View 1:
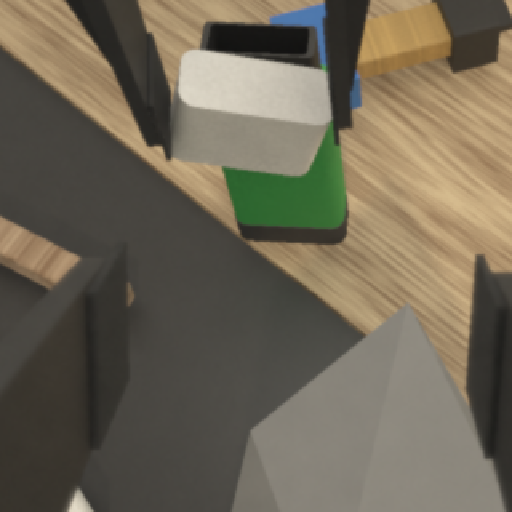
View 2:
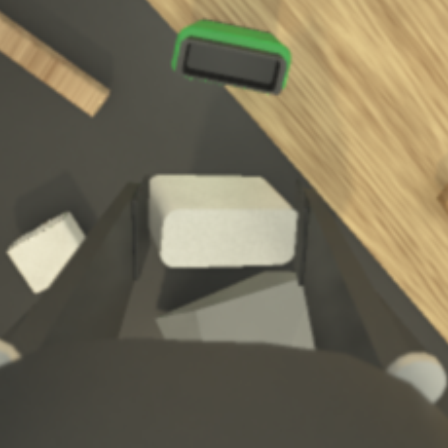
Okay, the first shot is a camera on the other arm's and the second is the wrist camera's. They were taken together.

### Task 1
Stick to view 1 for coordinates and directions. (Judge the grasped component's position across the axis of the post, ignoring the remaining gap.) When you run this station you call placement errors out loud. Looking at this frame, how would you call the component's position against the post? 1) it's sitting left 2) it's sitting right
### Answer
1
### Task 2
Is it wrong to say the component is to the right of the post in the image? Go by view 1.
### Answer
Yes
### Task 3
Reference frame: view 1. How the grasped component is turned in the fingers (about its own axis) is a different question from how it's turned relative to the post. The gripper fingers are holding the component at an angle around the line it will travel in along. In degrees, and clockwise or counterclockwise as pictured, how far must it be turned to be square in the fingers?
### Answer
5.3 degrees, counterclockwise
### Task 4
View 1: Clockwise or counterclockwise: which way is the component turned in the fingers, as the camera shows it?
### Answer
clockwise
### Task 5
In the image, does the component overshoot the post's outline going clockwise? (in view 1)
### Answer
No.
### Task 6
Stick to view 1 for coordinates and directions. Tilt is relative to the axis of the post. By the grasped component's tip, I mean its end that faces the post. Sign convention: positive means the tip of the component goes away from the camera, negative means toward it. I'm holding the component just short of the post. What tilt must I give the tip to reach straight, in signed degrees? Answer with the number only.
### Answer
-5.8
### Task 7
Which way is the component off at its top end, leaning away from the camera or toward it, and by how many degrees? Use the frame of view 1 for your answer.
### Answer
Toward the camera, 5.8°
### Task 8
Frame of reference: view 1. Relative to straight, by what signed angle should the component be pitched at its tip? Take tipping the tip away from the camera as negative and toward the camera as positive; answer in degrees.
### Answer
+5.8°
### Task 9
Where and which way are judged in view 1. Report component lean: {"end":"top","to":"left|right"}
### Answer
{"end":"top","to":"right"}
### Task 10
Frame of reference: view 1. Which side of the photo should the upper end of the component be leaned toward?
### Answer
The left.
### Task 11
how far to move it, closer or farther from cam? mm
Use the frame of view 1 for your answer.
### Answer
farther, 31.3 mm
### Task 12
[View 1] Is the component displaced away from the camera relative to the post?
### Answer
No
